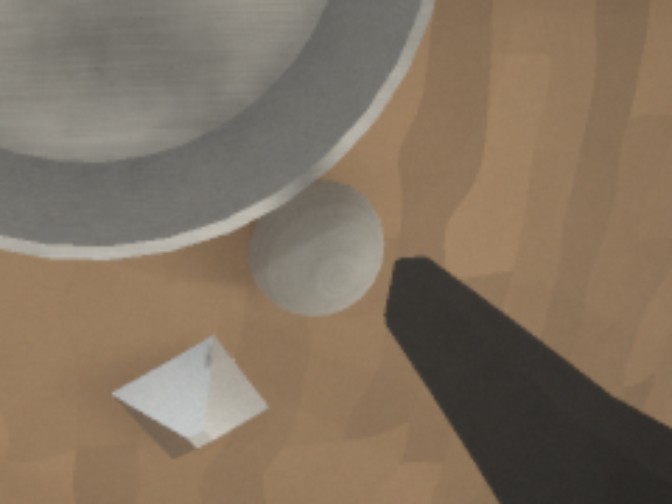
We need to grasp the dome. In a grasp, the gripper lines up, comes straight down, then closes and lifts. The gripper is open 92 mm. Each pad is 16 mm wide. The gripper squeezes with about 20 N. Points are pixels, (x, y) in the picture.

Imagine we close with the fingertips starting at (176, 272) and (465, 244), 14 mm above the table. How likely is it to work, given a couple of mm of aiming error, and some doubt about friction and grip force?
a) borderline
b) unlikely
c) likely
b
